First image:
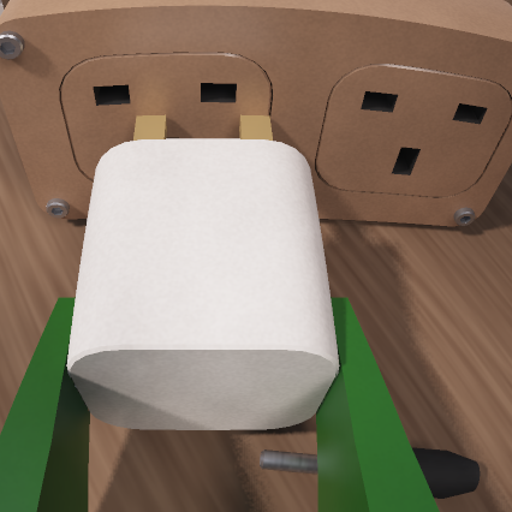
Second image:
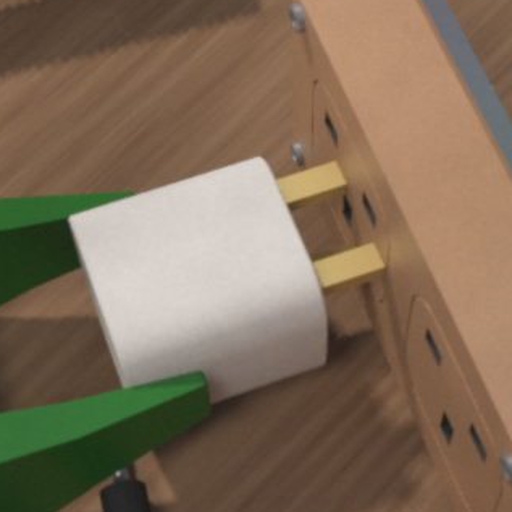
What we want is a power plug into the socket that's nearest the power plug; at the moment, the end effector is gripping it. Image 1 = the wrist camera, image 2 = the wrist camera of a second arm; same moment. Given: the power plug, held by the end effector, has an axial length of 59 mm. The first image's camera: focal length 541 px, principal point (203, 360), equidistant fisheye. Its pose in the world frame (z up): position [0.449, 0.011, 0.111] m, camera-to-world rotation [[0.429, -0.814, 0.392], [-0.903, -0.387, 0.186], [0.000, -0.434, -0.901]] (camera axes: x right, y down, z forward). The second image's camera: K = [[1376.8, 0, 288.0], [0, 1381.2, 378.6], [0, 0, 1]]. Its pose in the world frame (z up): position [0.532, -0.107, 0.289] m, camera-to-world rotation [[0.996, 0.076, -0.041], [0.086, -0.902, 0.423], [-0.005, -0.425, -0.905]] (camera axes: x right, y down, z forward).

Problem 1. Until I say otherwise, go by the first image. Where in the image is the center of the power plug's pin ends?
(203, 152)
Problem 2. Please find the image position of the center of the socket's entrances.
(167, 127)
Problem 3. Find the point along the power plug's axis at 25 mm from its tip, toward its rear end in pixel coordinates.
(203, 235)
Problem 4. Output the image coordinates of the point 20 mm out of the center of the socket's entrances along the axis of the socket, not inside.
(162, 192)
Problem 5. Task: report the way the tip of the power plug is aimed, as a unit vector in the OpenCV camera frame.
[0.00, -0.90, 0.43]
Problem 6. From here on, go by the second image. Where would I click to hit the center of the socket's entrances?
(348, 193)
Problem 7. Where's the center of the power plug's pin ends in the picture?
(359, 240)
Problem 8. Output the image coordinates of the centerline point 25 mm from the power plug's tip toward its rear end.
(253, 274)
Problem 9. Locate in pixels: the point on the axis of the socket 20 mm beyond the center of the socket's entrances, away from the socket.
(262, 221)
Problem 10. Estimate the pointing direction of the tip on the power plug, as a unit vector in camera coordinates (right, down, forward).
[0.94, -0.32, 0.14]
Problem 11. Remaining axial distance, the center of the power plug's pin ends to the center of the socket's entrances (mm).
0.2 mm
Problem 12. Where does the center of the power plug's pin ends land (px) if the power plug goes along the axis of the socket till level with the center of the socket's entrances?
(360, 239)
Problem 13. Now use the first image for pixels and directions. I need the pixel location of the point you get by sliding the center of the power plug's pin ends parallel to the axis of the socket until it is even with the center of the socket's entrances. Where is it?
(203, 151)
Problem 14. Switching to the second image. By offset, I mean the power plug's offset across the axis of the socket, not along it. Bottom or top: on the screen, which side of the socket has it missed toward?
bottom
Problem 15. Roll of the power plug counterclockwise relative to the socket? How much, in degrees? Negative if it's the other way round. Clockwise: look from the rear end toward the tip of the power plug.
0
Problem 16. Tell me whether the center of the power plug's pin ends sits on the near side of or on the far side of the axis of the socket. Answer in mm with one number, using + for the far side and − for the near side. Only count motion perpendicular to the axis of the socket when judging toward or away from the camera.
2.6
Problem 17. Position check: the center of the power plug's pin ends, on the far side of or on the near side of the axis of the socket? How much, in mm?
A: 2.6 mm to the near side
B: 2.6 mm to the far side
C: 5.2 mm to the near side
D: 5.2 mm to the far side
B
